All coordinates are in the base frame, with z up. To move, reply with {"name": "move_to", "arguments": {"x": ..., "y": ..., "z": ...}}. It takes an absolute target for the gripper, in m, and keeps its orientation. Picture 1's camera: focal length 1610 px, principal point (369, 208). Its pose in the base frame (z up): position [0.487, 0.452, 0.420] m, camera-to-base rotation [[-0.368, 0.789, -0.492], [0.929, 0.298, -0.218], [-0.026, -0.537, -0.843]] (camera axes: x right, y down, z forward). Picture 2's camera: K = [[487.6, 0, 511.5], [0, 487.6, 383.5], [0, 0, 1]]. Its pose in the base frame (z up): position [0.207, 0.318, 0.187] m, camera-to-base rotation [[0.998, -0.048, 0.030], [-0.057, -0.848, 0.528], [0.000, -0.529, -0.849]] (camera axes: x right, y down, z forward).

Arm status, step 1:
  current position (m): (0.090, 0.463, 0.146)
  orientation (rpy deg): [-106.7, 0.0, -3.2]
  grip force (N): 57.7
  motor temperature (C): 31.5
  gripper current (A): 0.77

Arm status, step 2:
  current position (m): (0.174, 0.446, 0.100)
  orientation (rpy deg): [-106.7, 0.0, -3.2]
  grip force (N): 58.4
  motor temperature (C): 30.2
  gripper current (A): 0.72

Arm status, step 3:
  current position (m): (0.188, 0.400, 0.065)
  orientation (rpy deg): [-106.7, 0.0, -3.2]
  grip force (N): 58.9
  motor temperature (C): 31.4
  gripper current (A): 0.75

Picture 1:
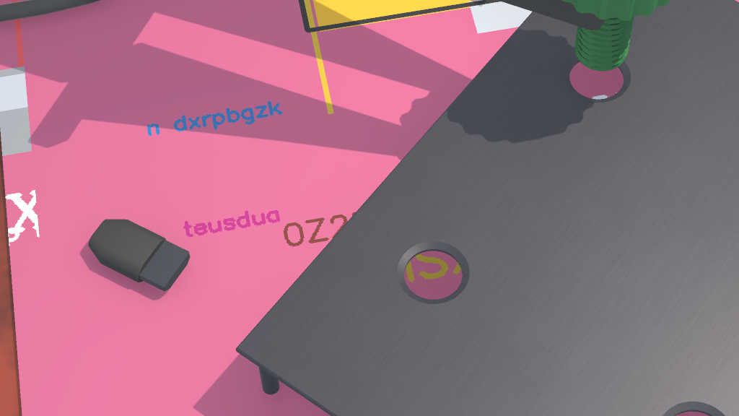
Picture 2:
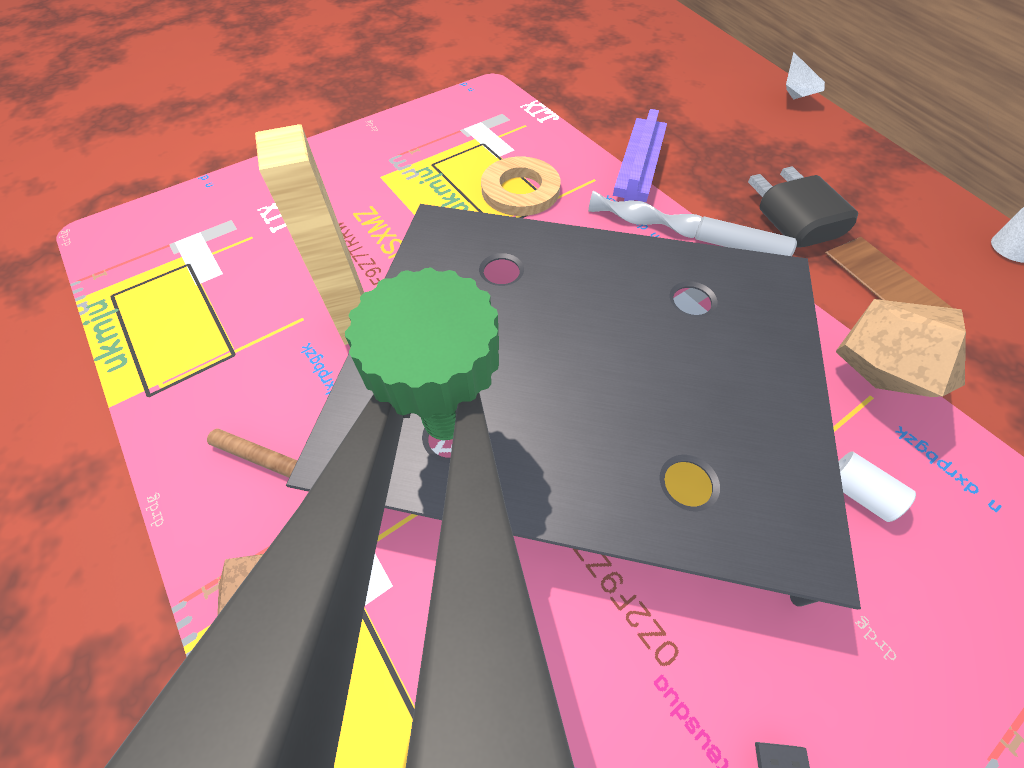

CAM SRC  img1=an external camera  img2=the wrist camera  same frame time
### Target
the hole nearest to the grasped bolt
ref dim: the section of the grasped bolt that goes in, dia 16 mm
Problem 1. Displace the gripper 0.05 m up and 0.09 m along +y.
{"name": "move_to", "arguments": {"x": 0.188, "y": 0.490, "z": 0.115}}
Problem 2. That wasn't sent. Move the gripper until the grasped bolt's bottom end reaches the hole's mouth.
{"name": "move_to", "arguments": {"x": 0.188, "y": 0.400, "z": 0.053}}
